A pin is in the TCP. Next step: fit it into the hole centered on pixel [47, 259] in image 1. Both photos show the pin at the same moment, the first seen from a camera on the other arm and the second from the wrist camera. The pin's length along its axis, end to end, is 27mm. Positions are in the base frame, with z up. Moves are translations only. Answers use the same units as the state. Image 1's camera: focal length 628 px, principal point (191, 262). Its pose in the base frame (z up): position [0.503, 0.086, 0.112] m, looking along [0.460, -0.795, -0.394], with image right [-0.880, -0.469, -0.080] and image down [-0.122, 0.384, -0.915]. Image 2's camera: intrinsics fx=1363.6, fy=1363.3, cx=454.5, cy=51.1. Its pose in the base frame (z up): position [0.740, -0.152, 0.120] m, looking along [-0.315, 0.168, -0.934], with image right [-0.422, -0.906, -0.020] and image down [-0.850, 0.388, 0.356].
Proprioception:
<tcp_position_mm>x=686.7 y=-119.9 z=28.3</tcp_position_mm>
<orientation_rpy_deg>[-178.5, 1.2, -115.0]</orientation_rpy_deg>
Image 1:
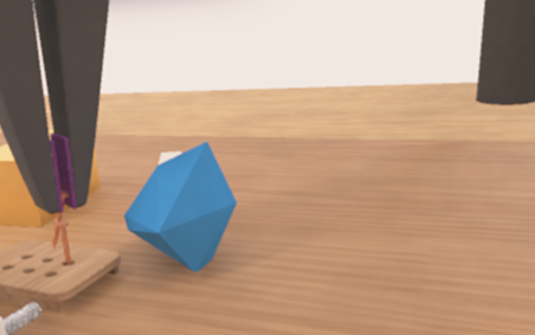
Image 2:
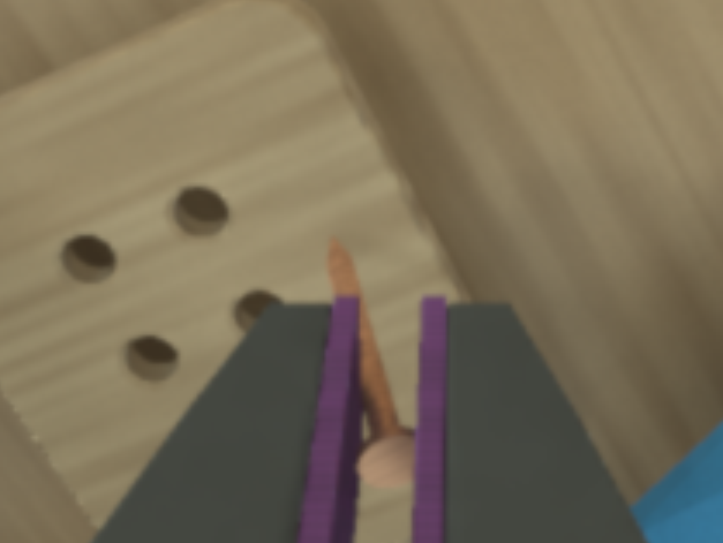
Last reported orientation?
[-178.5, 1.2, -115.0]
